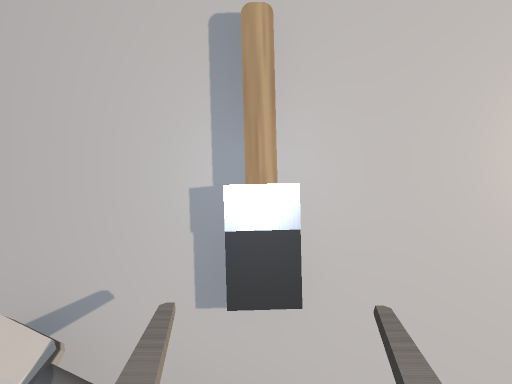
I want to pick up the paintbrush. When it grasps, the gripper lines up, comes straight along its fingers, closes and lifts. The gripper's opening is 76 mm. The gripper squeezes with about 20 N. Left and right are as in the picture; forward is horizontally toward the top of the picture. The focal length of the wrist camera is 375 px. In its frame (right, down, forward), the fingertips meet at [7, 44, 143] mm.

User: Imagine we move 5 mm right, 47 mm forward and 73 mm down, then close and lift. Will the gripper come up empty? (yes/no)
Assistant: no

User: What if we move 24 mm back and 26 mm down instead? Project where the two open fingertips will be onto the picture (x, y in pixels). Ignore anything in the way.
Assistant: [187, 339] and [355, 341]
